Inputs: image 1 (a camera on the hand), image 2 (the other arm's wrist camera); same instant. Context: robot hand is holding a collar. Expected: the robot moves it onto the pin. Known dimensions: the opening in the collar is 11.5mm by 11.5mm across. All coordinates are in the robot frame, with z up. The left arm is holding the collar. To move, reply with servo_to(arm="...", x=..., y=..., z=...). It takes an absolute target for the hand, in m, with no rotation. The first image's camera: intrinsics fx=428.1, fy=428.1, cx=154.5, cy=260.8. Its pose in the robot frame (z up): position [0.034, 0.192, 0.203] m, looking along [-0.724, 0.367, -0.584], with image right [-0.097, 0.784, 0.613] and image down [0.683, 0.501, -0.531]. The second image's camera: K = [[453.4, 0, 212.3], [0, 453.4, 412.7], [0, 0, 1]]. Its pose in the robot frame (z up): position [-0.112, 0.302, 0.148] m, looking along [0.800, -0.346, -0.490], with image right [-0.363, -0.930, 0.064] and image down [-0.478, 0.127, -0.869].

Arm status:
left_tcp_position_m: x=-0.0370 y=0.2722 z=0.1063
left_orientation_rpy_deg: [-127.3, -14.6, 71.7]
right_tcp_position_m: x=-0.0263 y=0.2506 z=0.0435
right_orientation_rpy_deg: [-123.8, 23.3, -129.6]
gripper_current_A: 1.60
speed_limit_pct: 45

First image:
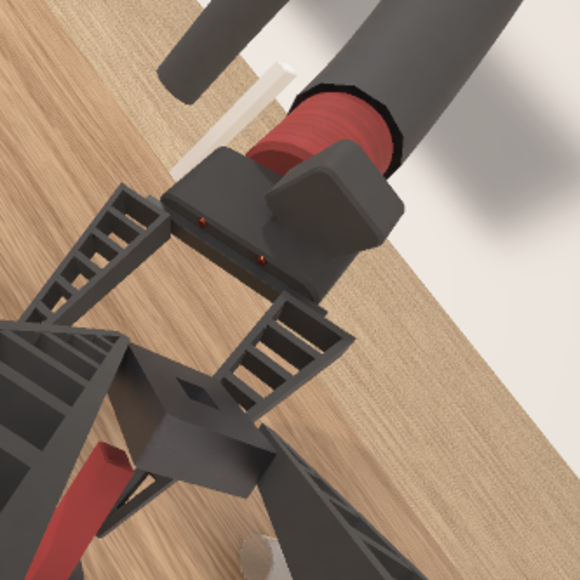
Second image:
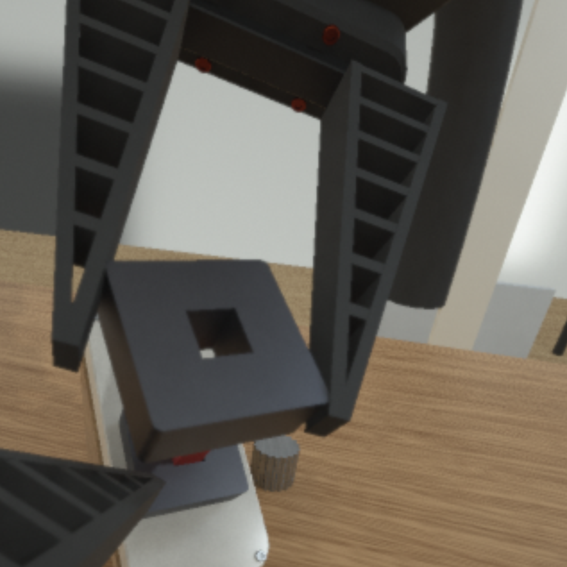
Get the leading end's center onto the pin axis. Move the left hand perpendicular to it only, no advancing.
servo_to(arm="left", x=-0.0388, y=0.2615, z=0.1048)

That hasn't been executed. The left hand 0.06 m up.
servo_to(arm="left", x=-0.0370, y=0.2722, z=0.1663)
